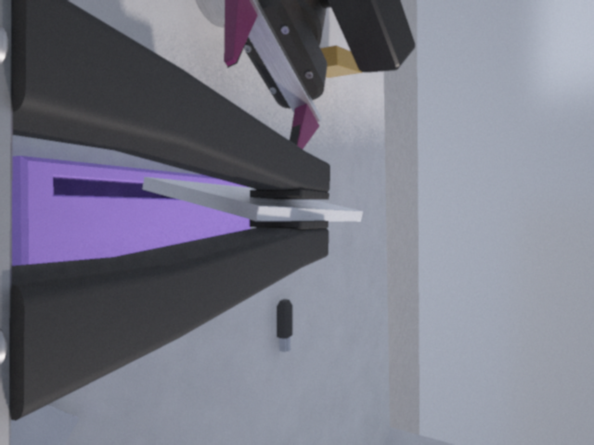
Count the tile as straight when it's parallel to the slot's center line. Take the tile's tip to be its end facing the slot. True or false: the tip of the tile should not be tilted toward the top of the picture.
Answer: True
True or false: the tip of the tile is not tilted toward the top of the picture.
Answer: False
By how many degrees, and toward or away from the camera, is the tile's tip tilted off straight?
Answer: 5 degrees, away from the camera.
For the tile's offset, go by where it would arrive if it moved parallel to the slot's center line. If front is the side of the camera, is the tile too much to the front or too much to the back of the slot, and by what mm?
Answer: Too much to the back, 6.6 mm.
